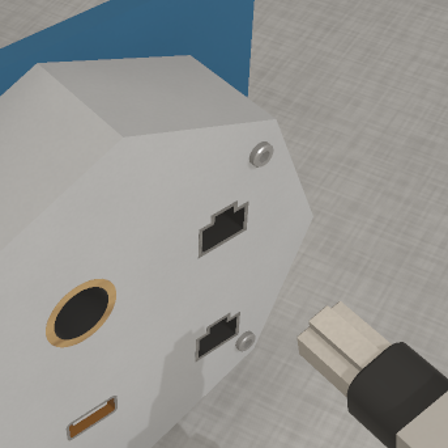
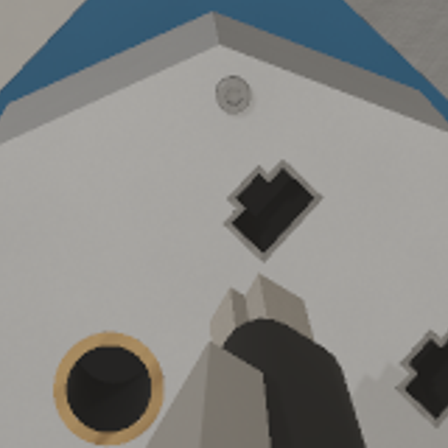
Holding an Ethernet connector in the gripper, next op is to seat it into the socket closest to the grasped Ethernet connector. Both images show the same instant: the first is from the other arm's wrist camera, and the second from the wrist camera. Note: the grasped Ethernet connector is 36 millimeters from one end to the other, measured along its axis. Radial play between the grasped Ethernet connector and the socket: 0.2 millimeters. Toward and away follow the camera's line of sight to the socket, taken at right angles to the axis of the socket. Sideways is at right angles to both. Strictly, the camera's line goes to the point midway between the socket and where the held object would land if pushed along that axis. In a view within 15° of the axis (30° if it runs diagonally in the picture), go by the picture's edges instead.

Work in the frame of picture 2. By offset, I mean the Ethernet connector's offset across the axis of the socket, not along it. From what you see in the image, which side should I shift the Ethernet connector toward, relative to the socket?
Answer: The right

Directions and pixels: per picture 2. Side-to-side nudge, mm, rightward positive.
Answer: 5.5 mm

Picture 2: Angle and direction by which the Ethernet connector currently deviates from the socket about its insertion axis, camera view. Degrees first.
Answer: 13° counterclockwise

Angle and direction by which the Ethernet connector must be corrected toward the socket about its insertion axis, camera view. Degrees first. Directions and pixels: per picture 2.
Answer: 13° clockwise
